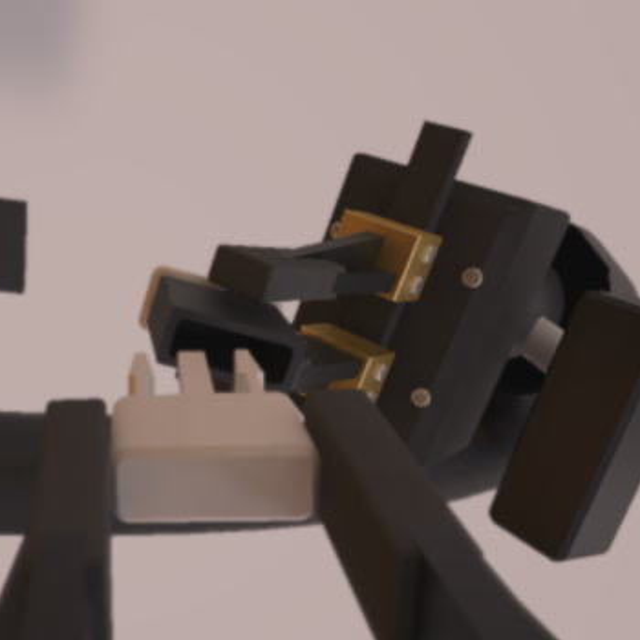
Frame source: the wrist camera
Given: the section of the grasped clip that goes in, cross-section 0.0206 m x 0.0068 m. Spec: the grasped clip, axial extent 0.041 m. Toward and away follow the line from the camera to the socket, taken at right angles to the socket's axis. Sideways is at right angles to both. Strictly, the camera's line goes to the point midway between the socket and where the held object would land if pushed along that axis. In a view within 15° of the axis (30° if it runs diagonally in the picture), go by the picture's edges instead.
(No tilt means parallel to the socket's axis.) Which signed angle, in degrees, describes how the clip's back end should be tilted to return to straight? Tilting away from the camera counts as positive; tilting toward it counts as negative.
+2°
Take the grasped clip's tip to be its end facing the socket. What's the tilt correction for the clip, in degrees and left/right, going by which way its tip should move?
3° left
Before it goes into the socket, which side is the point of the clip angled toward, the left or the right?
It's angled toward the right.
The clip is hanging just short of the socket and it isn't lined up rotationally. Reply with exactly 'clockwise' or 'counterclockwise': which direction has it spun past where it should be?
counterclockwise
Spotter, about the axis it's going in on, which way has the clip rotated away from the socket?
Counterclockwise
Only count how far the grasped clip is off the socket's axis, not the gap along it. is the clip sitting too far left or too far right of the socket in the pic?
too far left
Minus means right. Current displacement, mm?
7.5 mm
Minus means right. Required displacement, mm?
-7.5 mm
